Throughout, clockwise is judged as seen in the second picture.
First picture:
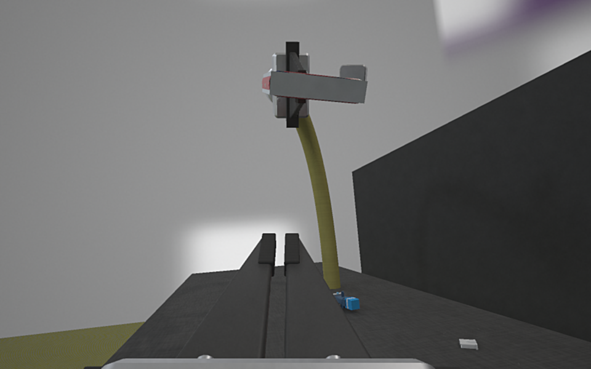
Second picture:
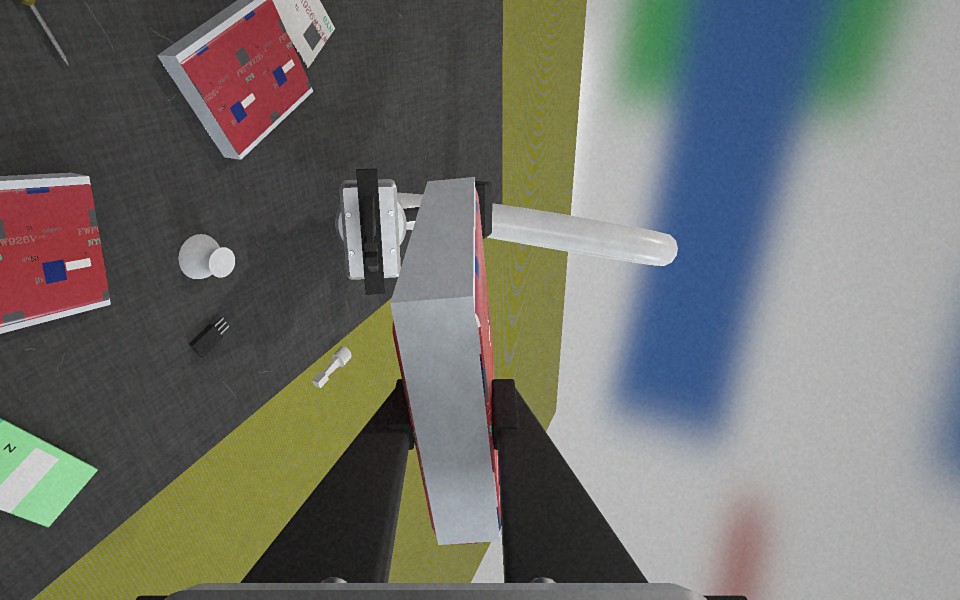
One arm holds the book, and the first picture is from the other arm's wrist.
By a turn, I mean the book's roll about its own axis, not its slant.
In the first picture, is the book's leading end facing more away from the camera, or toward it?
Toward
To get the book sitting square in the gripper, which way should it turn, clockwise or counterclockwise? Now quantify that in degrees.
5° clockwise
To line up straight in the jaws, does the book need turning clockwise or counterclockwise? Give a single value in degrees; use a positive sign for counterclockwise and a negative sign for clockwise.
-5
